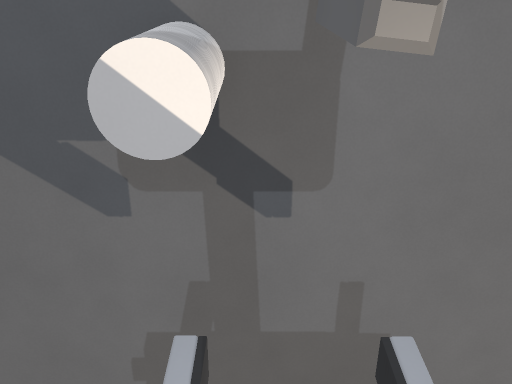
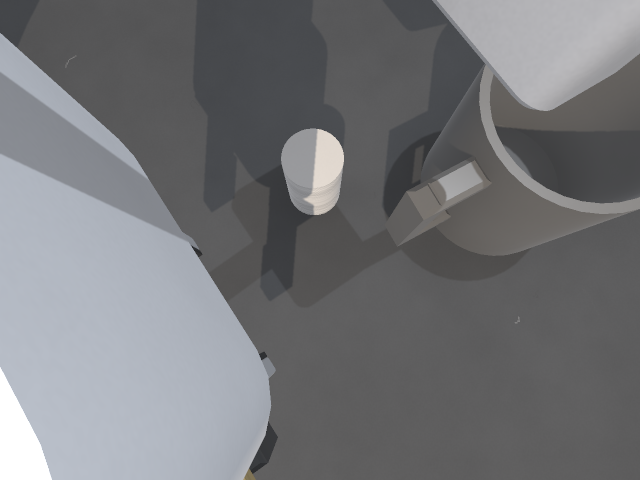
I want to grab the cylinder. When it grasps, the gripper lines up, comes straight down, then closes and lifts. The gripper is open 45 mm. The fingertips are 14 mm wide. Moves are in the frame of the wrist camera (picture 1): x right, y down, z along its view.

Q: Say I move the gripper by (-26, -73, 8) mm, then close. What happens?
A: It's held firmly, and lifts cleanly.

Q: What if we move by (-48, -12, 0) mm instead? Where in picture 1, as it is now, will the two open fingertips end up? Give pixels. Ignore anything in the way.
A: (28, 309) and (197, 310)

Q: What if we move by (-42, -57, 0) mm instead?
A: (50, 139) and (219, 140)

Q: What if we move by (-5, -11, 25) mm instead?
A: (201, 293) and (341, 294)
